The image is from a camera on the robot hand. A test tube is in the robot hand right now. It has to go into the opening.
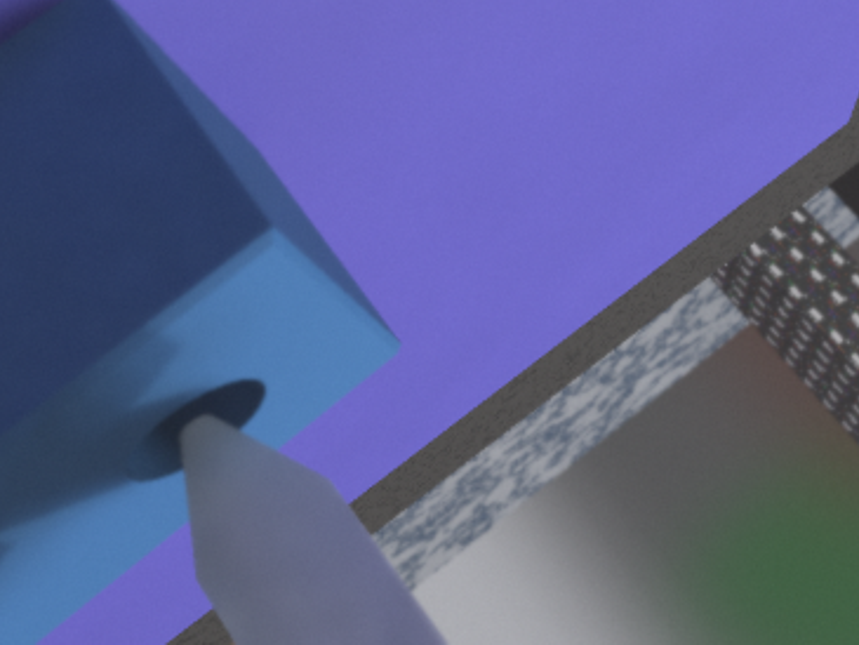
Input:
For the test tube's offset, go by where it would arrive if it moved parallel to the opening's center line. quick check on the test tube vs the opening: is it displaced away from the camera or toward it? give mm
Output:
toward the camera, 1.5 mm
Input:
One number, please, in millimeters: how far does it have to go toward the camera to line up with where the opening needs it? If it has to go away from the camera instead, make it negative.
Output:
-1.5 mm
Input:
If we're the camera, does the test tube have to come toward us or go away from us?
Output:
away from us
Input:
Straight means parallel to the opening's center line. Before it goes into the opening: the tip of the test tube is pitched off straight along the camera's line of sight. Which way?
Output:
Away from the lens
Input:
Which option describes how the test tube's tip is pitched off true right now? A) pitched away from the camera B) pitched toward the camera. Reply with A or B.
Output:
A
